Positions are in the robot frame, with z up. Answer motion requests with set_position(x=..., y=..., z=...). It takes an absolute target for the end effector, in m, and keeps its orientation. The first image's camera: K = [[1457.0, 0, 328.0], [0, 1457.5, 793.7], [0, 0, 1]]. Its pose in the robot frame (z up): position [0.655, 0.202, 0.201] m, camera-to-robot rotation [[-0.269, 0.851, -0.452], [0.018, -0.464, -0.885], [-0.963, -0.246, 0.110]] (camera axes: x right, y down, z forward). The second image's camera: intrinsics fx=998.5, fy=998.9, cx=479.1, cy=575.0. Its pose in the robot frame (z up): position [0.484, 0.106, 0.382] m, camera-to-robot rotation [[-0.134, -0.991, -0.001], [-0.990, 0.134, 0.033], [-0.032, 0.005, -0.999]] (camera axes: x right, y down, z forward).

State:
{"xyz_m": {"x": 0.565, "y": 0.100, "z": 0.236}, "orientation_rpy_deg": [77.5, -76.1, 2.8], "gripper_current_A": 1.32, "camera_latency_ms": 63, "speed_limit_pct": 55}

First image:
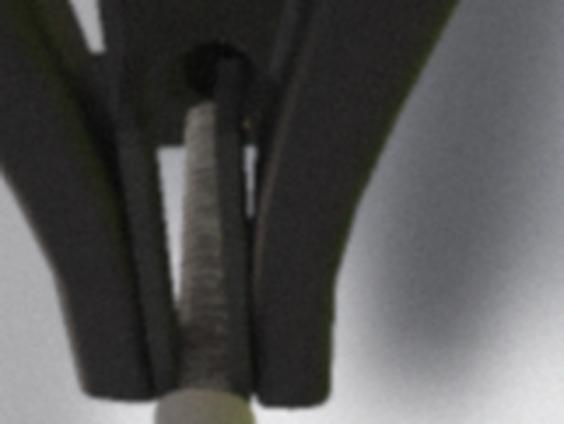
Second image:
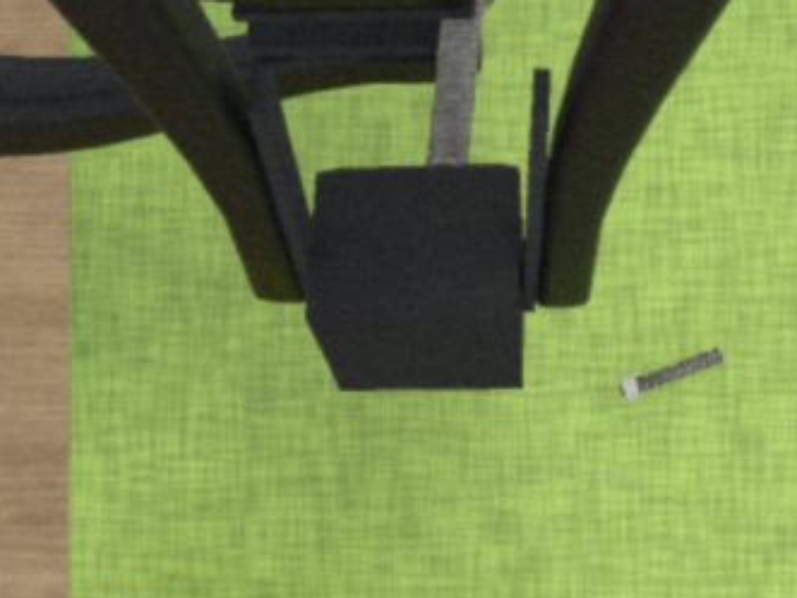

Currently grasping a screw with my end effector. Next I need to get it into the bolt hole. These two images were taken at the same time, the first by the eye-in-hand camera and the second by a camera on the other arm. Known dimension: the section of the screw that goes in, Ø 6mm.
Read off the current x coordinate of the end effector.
0.565 m

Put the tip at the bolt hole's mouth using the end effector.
set_position(x=0.560, y=0.101, z=0.237)

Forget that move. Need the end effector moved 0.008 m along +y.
set_position(x=0.565, y=0.108, z=0.236)
